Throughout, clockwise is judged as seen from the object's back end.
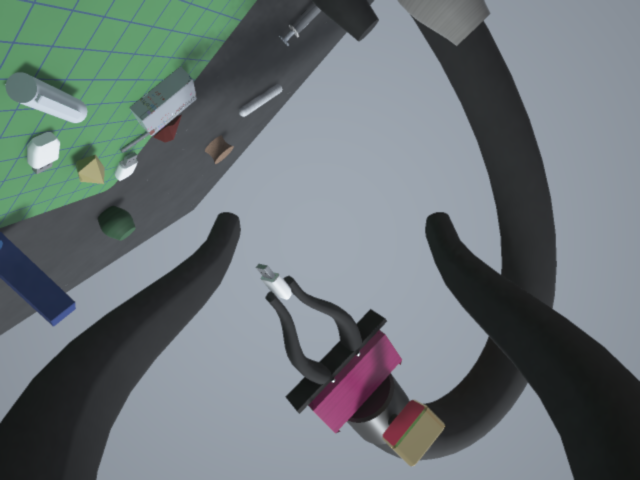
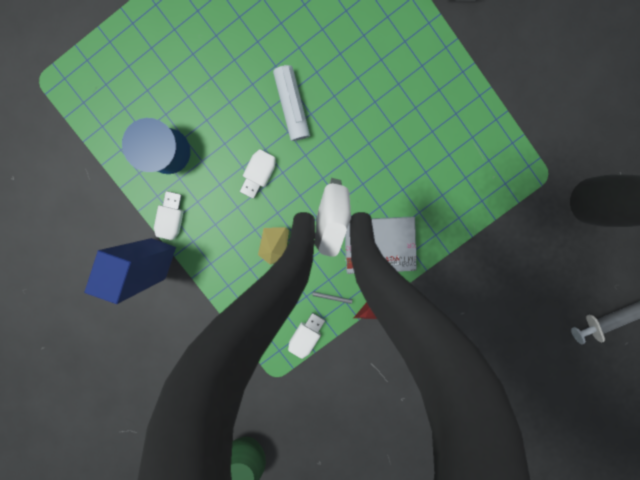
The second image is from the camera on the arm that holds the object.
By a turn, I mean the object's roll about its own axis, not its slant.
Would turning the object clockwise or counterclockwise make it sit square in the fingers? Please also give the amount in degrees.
Counterclockwise, 16°
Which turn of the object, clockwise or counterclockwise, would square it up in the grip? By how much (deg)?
Counterclockwise, 16°
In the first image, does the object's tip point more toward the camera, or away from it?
Toward
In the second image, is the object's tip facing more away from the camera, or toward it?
Away
